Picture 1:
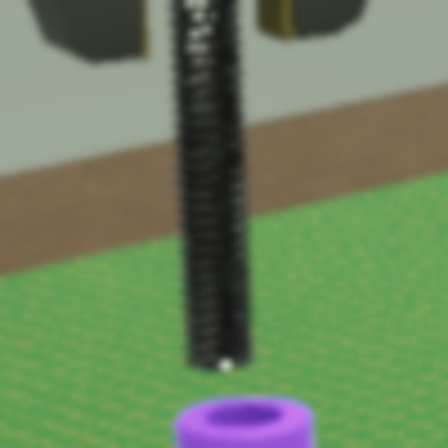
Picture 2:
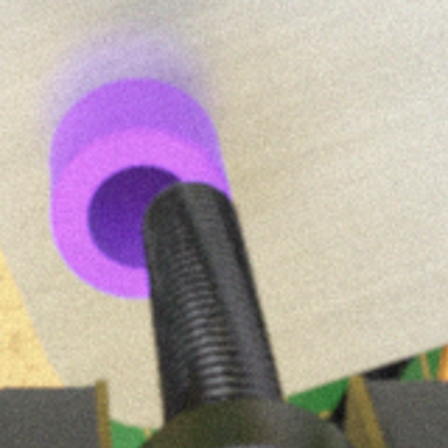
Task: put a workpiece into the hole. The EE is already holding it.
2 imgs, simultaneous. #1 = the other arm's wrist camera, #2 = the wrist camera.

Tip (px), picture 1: (219,361)
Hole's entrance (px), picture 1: (243,416)
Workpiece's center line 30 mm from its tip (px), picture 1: (207,81)
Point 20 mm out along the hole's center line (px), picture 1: (234,237)
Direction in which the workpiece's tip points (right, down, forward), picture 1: [0.05, 0.90, 0.43]
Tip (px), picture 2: (190,225)
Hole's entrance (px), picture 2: (141,217)
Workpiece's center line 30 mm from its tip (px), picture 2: (221,399)
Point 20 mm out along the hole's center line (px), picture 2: (155,322)
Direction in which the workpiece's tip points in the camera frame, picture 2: [0.00, -0.52, 0.85]
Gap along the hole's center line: 7.3 mm
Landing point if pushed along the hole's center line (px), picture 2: (183,190)
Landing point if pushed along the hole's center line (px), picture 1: (223,425)
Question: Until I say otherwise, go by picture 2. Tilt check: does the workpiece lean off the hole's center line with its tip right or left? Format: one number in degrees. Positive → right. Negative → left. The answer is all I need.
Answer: 0
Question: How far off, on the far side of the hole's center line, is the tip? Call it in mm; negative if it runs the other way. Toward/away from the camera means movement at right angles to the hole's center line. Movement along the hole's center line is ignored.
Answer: -1.7
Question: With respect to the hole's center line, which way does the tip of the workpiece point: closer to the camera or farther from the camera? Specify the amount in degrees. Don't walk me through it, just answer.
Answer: Farther, 1°
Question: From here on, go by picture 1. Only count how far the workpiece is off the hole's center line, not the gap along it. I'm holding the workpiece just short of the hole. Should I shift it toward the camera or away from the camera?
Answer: I should shift it away from the camera.
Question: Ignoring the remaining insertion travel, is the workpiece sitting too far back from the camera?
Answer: No.
